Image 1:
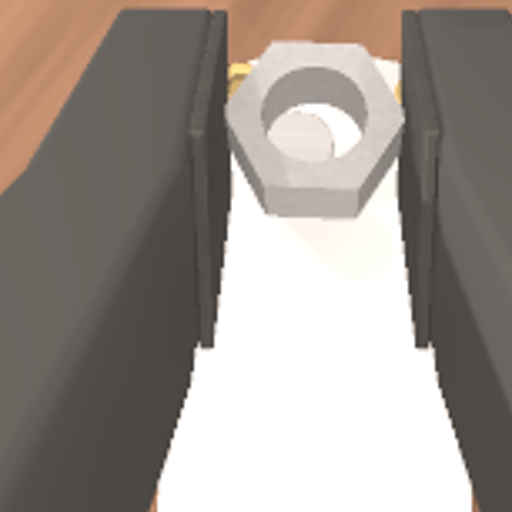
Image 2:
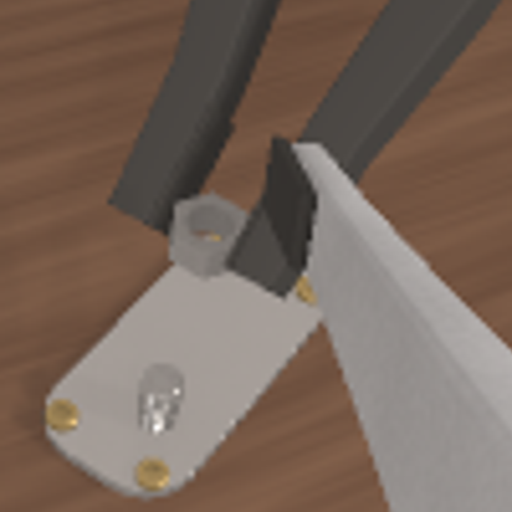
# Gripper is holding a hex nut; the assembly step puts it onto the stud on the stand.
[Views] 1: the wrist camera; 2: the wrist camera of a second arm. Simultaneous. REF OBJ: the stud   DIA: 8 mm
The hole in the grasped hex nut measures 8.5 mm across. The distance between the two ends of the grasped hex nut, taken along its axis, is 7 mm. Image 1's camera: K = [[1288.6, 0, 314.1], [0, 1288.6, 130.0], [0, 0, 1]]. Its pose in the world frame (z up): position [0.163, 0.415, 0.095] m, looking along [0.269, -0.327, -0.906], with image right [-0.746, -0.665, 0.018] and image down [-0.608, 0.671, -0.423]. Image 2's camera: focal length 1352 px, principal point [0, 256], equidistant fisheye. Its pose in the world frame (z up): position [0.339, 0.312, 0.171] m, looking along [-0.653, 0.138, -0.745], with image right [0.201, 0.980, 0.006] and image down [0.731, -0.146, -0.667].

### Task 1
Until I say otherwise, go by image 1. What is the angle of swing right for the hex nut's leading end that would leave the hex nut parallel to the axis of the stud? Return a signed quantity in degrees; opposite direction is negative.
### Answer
-1
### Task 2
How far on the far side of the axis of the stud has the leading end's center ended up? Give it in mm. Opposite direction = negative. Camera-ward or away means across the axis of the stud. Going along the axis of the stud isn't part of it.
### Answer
-11.6
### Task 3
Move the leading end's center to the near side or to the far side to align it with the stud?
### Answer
Far side
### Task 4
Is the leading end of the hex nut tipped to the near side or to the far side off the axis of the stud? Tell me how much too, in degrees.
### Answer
0 deg
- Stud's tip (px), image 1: [297, 142]
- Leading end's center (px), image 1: [314, 148]
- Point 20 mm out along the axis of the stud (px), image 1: [298, 51]
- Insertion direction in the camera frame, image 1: [-0.02, 0.42, 0.91]
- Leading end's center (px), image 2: [205, 249]
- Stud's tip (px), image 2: [163, 378]
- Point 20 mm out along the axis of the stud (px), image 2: [174, 309]
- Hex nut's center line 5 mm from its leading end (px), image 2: [209, 230]
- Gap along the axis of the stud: 24.4 mm
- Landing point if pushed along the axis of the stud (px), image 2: [189, 335]
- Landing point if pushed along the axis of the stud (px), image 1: [310, 246]
